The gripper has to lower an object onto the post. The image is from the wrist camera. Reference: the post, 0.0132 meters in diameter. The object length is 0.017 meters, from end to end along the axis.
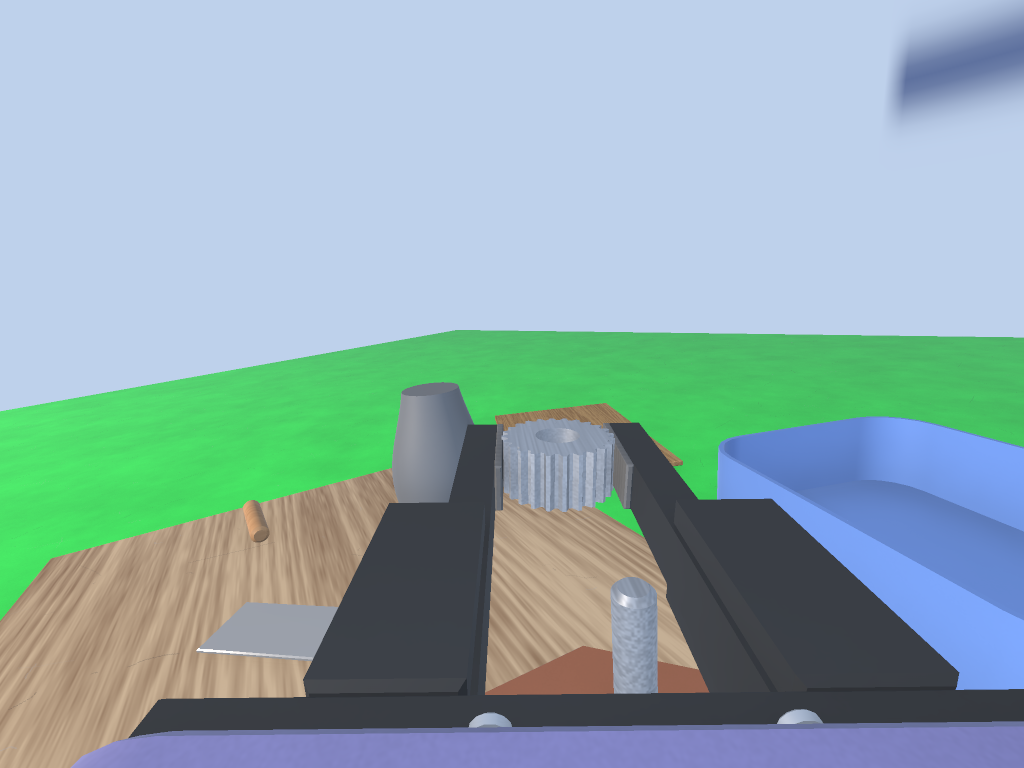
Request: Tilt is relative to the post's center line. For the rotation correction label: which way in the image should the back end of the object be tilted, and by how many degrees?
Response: Left, 4°

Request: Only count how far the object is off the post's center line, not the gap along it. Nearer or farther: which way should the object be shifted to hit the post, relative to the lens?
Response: Nearer

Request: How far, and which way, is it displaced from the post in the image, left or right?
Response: 21.7 mm left

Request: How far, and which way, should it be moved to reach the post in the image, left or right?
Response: 21.7 mm right

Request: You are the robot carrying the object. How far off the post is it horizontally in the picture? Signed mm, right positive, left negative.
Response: -21.7 mm
